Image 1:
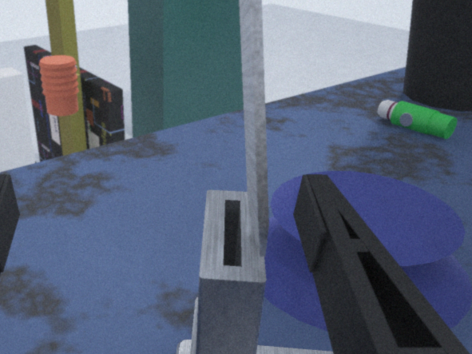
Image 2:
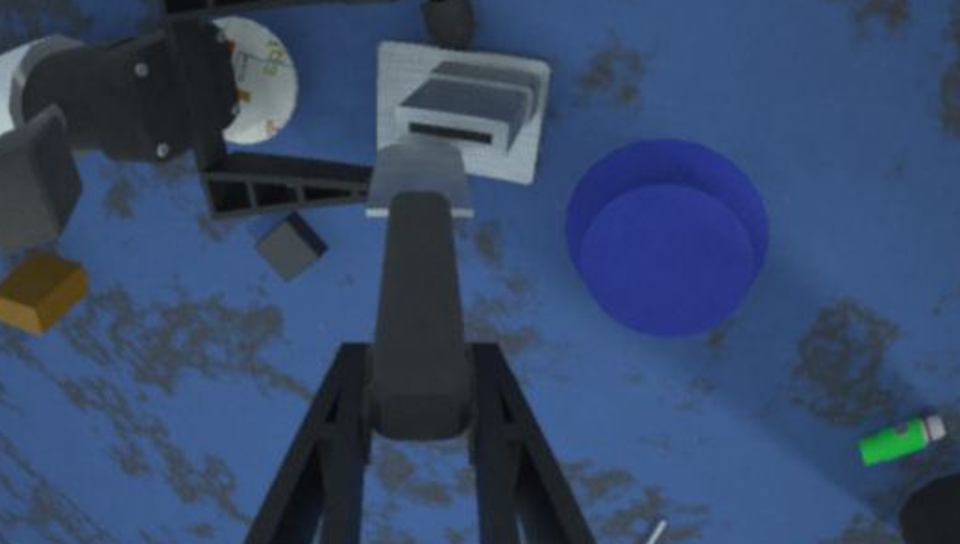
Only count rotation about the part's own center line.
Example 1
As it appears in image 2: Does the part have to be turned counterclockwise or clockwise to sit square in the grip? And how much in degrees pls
counterclockwise, 1°
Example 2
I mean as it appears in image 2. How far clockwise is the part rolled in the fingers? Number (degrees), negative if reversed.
1
